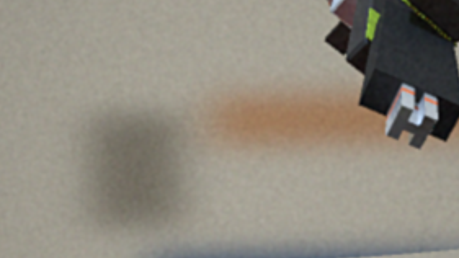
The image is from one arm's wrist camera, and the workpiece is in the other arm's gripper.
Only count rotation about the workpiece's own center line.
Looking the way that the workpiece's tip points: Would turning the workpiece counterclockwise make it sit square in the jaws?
Yes

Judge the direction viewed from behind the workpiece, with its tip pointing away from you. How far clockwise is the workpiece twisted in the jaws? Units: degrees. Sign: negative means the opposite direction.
+19
